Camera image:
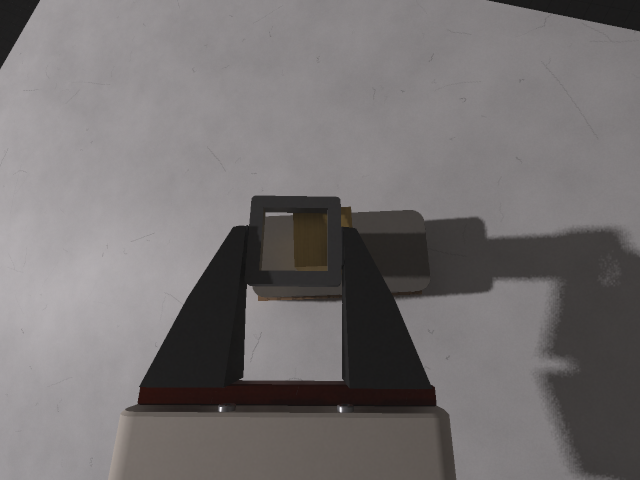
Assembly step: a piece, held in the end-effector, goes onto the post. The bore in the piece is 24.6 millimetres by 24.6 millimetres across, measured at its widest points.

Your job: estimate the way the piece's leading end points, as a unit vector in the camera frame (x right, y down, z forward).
[-0.02, 0.31, 0.95]
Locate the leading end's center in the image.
(295, 242)
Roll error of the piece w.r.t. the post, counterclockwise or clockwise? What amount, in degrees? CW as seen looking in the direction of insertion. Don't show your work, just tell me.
3° clockwise
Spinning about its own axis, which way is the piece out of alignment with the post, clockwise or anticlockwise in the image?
It's out clockwise.
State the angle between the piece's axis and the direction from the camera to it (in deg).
18
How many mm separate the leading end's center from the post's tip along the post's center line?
Hard to tell from nearly end-on: probably 2 to 15 mm. A look from the side would help.
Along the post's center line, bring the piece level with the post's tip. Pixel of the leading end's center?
(296, 244)
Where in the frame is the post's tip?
(323, 236)
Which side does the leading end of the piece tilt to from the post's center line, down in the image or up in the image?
down
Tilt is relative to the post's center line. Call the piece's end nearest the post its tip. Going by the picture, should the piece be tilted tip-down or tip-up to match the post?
tip-up
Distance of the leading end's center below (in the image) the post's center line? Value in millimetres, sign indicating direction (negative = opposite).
3.2
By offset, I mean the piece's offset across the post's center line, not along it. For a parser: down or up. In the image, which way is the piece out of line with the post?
down
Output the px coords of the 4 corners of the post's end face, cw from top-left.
(292, 209), (351, 206), (354, 264), (294, 267)
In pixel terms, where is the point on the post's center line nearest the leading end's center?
(323, 234)
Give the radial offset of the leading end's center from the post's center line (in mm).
11.2
